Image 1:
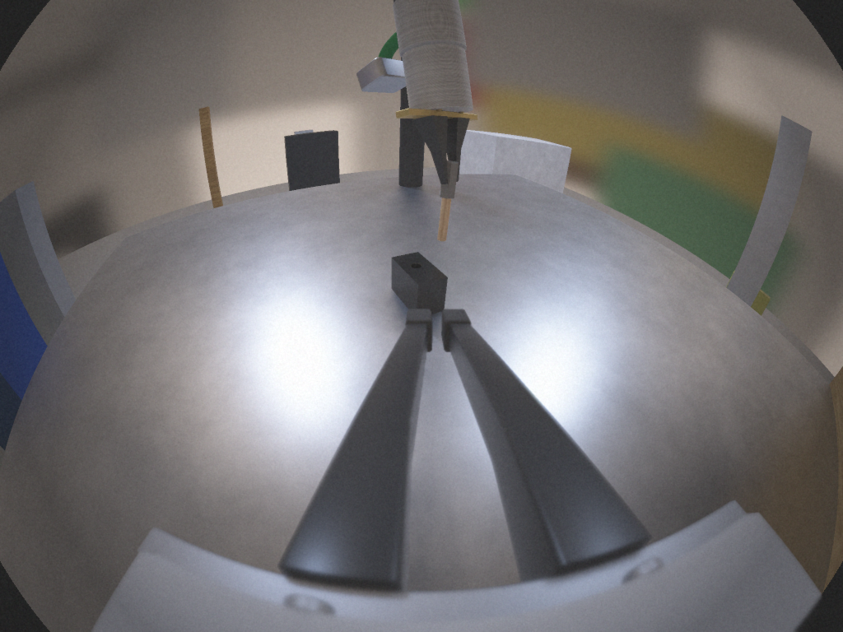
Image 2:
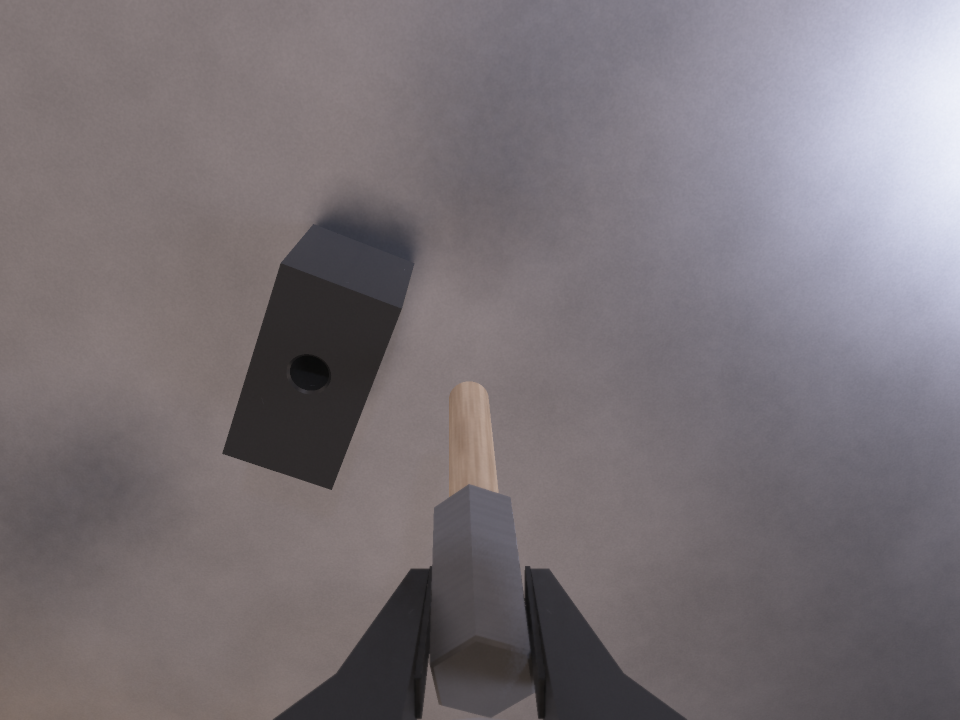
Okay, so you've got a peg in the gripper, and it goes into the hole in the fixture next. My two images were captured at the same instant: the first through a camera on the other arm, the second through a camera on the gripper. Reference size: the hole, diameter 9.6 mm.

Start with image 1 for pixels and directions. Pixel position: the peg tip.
[441, 239]
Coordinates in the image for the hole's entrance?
[416, 265]
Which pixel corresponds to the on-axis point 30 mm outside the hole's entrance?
[417, 235]
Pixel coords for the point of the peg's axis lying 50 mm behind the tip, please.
[447, 191]
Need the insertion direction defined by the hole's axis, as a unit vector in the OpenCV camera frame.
[-0.05, 0.79, 0.62]
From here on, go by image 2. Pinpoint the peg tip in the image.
[468, 398]
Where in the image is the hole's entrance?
[308, 374]
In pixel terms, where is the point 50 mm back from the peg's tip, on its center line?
[476, 539]
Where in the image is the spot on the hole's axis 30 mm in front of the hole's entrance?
[278, 436]
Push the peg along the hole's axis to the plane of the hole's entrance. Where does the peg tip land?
[469, 372]
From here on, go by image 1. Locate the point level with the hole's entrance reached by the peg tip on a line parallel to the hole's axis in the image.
[440, 252]
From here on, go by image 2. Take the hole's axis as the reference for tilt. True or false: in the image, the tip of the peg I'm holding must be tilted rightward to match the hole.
True
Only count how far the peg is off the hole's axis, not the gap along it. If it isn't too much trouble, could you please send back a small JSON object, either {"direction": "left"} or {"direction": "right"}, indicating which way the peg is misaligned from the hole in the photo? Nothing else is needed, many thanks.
{"direction": "right"}
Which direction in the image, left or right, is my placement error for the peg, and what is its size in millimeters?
Right, 37.6 mm
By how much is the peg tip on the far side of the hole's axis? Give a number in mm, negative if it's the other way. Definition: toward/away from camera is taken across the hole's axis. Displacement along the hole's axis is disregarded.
-11.4
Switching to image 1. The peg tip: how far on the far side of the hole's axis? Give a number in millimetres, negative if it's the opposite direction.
32.1
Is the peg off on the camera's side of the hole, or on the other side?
the other side
